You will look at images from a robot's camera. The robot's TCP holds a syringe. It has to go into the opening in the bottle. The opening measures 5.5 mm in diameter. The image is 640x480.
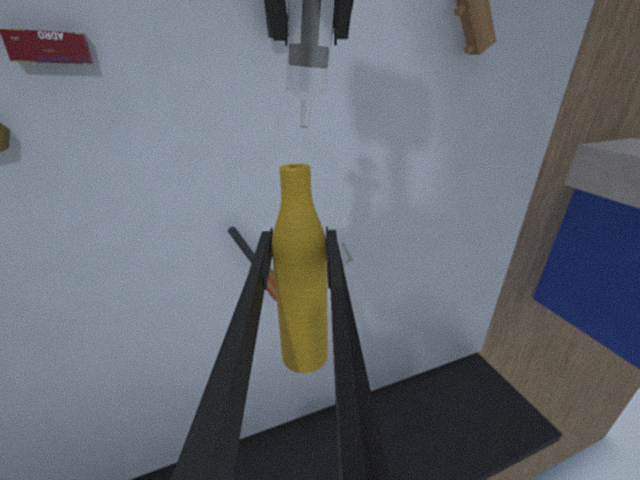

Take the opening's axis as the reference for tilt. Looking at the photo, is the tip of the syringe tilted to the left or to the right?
To the left.
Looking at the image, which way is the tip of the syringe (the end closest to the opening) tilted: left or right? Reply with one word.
left
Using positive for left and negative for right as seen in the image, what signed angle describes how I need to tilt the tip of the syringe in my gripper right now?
-6°
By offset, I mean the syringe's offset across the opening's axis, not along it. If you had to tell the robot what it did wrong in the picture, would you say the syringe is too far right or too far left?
I'd say it's too far right.
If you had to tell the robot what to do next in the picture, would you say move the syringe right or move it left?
I'd say move it left.
